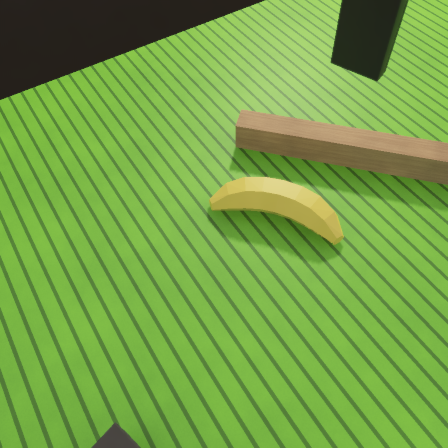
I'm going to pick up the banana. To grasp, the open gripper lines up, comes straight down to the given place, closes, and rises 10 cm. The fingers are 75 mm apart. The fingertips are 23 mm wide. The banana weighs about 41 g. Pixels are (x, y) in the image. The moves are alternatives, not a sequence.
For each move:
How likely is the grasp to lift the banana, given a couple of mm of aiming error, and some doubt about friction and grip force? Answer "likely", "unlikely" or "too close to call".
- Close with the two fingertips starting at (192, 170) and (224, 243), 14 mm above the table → unlikely
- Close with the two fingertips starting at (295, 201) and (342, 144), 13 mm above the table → unlikely
